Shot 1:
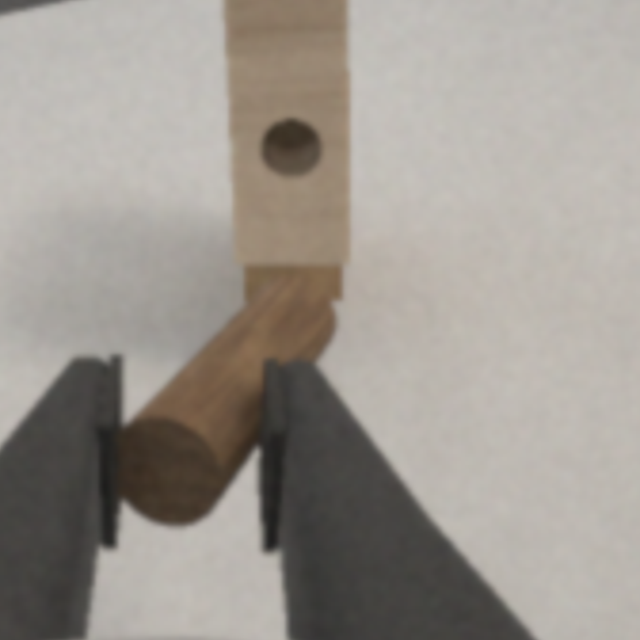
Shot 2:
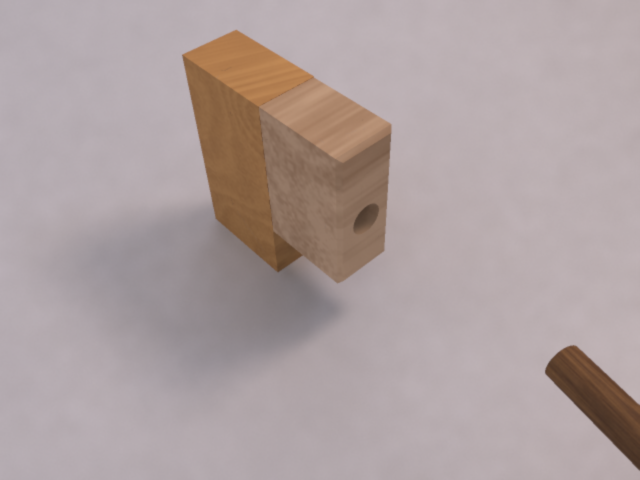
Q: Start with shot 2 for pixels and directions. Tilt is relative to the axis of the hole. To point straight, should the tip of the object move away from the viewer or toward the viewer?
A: toward
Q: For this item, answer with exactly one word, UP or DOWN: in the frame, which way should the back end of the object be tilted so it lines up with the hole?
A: UP
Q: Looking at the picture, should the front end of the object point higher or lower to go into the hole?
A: lower
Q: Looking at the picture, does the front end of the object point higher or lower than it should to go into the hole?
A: higher
